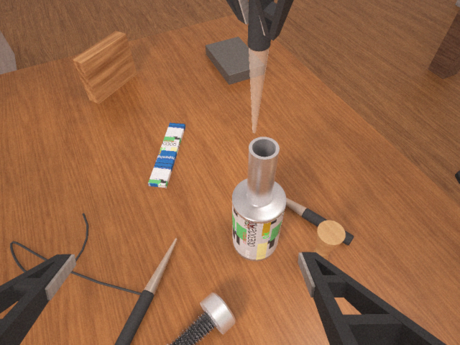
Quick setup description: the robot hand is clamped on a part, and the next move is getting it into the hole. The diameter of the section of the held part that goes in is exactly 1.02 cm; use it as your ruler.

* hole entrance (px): (264, 147)
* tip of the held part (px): (254, 132)
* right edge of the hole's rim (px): (276, 148)
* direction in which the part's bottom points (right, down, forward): [0.01, 0.67, 0.74]
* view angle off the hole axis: 43 degrees
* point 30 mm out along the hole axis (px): (267, 113)
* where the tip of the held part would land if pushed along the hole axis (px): (253, 150)
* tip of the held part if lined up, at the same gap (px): (265, 129)
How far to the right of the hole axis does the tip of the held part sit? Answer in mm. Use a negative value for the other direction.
-7
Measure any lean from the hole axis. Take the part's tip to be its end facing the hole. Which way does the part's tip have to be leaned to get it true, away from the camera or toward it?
Away
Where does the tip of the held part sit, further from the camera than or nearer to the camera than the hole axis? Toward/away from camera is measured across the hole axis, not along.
nearer
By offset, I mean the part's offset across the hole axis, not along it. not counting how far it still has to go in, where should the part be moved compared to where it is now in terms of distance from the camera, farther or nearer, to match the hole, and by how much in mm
farther, 3 mm
